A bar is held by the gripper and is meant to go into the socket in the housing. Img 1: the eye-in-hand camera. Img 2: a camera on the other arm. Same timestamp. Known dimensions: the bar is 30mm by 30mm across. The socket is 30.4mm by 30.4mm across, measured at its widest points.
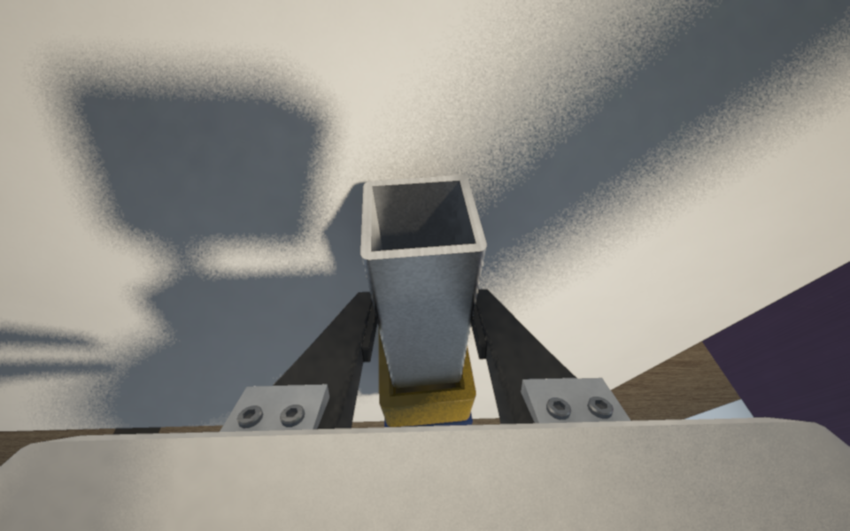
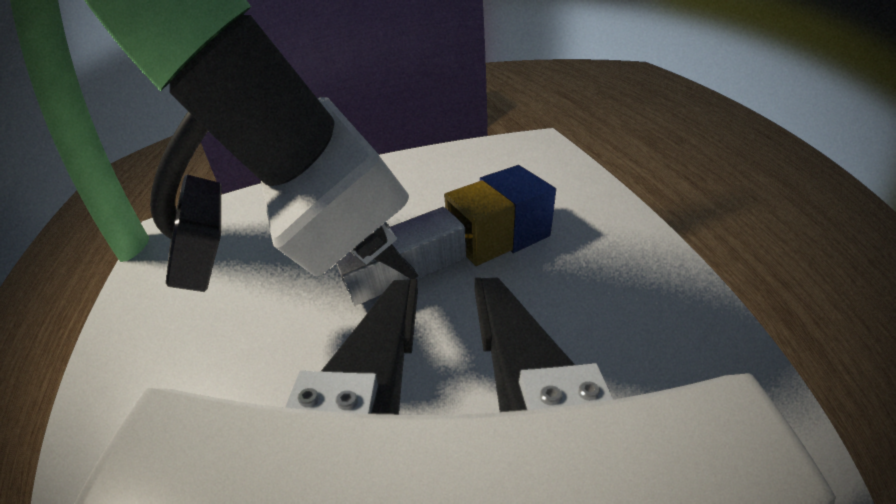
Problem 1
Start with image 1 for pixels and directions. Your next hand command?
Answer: It's lined up and straight, so slide it straight in.
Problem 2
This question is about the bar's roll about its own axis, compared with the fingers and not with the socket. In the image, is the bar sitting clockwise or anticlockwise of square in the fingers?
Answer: anticlockwise
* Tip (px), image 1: [424, 352]
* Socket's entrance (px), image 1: [424, 357]
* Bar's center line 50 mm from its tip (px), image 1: [422, 289]
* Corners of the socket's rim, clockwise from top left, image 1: [391, 331], [451, 325], [461, 386], [393, 392]
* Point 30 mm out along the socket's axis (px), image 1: [423, 325]
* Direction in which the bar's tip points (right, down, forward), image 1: [0.01, 0.64, 0.77]
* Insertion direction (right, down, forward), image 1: [0.01, 0.63, 0.77]
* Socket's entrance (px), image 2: [460, 229]
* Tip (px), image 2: [454, 232]
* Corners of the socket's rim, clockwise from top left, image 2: [448, 202], [470, 223], [471, 257], [451, 235]
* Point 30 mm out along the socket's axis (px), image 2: [423, 244]
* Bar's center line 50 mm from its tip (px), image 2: [390, 258]
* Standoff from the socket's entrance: 4.8 mm
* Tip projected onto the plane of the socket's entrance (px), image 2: [460, 229]
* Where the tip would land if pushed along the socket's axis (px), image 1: [424, 357]
